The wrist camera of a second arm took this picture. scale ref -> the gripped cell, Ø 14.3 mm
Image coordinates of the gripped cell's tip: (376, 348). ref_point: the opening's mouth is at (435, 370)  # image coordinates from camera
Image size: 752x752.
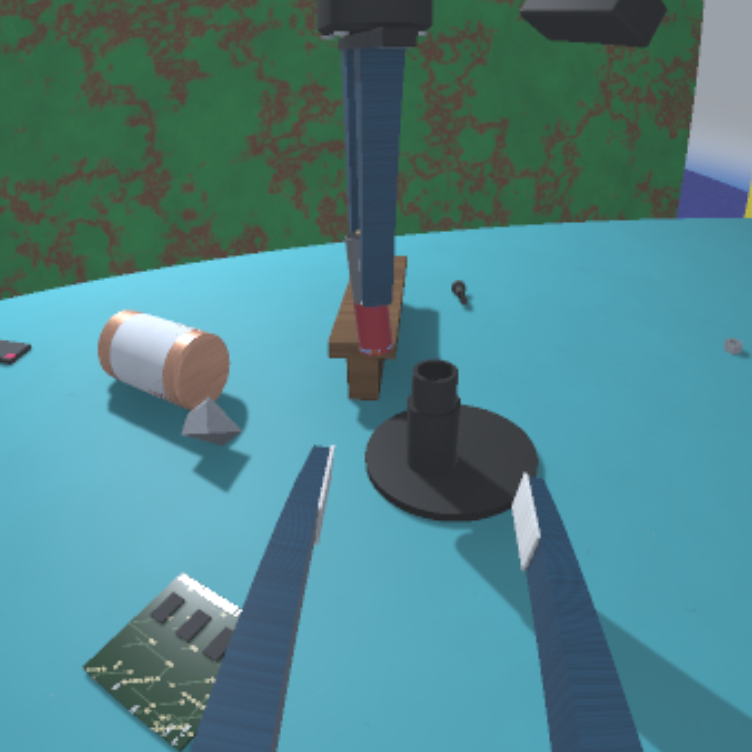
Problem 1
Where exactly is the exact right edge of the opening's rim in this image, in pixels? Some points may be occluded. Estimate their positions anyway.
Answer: (453, 370)
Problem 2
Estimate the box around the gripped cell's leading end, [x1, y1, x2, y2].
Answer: [360, 341, 393, 356]
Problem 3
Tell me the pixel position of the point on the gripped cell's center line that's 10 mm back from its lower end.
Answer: (373, 327)
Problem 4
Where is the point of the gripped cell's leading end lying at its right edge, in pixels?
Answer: (393, 347)
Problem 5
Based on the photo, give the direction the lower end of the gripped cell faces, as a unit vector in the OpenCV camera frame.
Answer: [0.08, 0.88, 0.47]
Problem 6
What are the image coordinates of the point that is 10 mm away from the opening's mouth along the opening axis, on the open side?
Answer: (436, 349)
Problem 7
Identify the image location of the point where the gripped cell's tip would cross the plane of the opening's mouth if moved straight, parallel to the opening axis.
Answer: (376, 362)
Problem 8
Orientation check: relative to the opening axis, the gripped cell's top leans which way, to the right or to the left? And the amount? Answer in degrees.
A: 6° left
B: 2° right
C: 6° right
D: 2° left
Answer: A
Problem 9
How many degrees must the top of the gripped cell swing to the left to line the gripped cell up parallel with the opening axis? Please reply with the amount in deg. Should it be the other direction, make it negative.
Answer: -6
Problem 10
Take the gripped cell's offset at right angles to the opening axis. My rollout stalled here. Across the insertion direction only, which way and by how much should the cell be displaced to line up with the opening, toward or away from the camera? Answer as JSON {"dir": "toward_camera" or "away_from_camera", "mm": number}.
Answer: {"dir": "toward_camera", "mm": 6.2}
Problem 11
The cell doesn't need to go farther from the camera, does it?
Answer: No, it doesn't.
